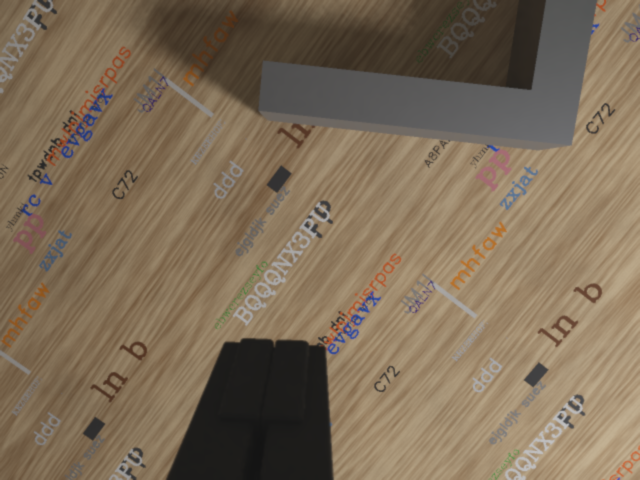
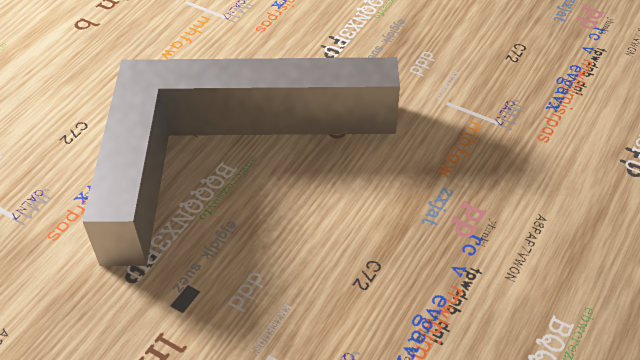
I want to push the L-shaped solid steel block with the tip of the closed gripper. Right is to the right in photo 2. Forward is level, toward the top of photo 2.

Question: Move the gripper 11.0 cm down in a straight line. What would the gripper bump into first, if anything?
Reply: Nothing
